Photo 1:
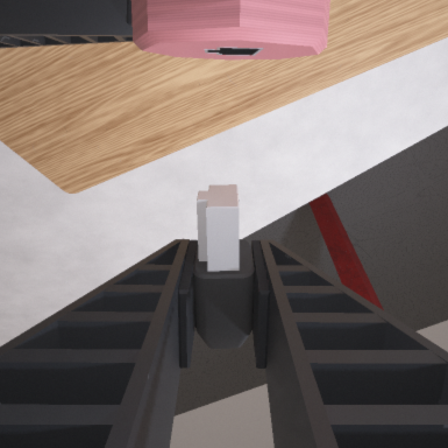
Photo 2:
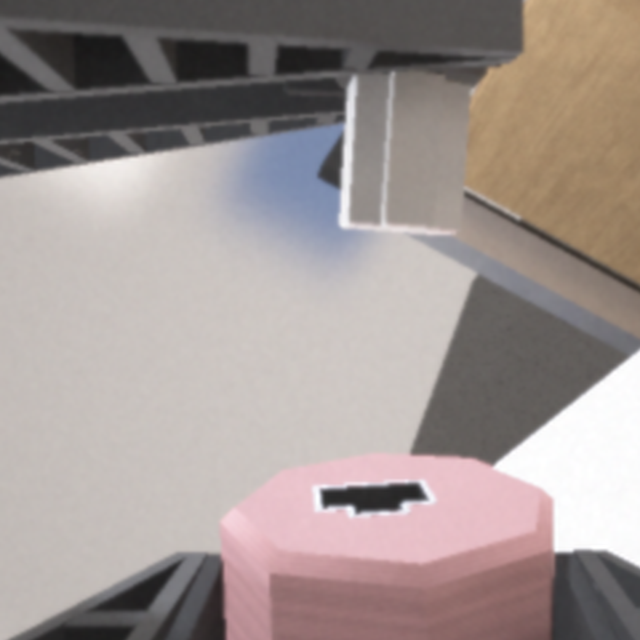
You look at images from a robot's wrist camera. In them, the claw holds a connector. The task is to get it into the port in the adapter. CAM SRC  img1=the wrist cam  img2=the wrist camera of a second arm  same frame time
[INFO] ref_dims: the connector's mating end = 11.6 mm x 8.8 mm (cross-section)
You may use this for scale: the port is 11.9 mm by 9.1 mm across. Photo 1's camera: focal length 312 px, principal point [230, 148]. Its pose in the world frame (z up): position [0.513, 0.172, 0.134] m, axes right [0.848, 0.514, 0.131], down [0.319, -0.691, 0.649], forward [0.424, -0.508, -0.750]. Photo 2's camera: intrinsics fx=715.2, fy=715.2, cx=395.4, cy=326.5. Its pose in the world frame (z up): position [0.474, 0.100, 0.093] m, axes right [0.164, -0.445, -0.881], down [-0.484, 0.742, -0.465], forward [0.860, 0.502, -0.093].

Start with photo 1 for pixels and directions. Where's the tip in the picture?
[223, 194]

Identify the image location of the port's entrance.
[237, 51]

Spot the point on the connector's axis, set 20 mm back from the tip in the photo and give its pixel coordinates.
[224, 273]

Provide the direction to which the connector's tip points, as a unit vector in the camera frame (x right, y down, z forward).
[-0.01, -0.96, -0.28]

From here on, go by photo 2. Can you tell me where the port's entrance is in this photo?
[373, 494]

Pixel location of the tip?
[398, 230]

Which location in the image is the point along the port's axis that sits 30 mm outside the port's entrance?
[367, 223]

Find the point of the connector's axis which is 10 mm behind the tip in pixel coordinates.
[405, 132]

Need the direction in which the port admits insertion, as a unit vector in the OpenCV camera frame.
[0.02, 0.99, 0.11]

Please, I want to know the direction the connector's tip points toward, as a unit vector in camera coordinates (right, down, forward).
[-0.07, 1.00, 0.07]

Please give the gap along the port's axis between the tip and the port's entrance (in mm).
29.2

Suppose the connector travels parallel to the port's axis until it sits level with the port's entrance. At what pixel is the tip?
[402, 500]

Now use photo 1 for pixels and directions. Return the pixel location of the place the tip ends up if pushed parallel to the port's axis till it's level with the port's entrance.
[224, 53]

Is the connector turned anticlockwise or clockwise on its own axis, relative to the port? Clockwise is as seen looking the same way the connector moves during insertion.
anticlockwise

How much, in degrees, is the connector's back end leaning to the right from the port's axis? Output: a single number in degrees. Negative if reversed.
1.2

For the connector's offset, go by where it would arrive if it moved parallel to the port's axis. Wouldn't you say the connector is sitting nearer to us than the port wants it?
No

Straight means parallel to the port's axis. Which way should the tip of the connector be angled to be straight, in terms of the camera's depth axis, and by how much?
Away from the camera, 5.0°

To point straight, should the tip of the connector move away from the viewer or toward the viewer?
away
